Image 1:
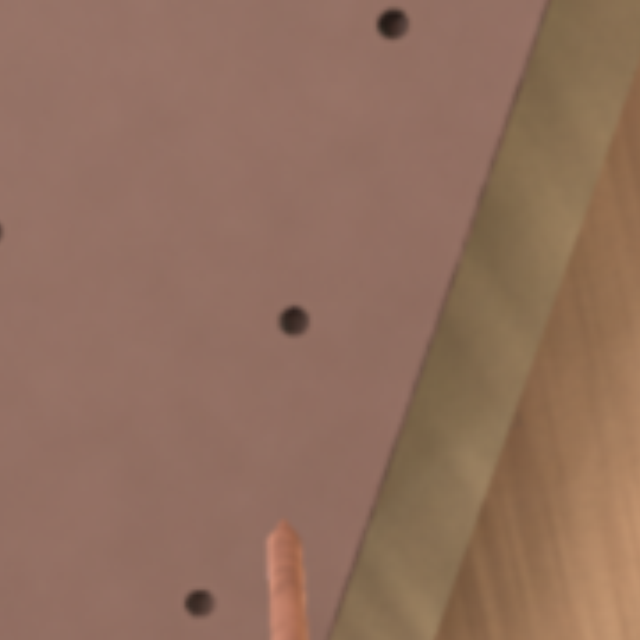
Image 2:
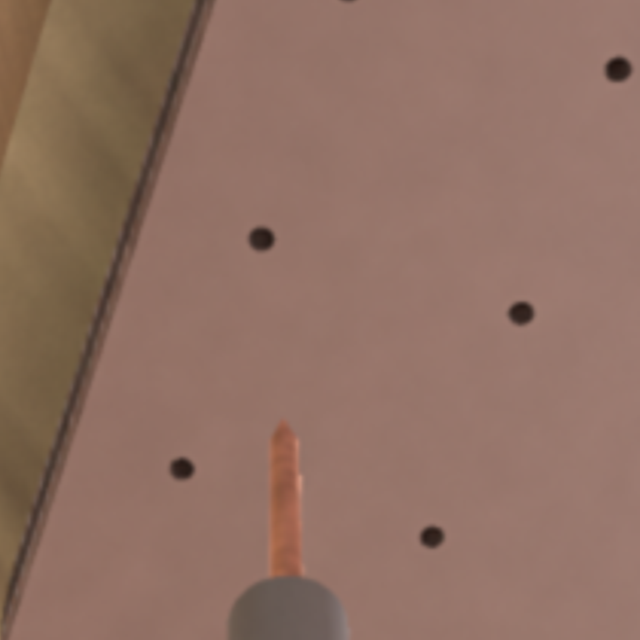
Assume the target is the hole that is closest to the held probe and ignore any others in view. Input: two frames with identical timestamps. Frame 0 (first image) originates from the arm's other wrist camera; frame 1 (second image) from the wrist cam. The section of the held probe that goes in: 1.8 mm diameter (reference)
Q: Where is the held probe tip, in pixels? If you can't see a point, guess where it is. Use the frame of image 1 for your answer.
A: (283, 521)

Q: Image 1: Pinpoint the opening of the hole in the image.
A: (294, 321)

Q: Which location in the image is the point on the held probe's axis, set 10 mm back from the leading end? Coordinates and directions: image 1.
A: (288, 609)

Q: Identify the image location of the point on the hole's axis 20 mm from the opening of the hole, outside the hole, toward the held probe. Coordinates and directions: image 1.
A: (303, 442)

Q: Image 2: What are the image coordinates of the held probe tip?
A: (283, 420)

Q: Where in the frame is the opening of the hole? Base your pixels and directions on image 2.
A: (261, 239)

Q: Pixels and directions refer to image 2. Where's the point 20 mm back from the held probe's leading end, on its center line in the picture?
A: (287, 615)

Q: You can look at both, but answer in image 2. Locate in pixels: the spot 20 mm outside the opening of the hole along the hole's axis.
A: (261, 366)

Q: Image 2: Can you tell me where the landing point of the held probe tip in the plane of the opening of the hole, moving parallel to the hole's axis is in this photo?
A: (279, 229)

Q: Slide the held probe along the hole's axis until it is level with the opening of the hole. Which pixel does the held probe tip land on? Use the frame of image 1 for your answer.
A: (273, 333)
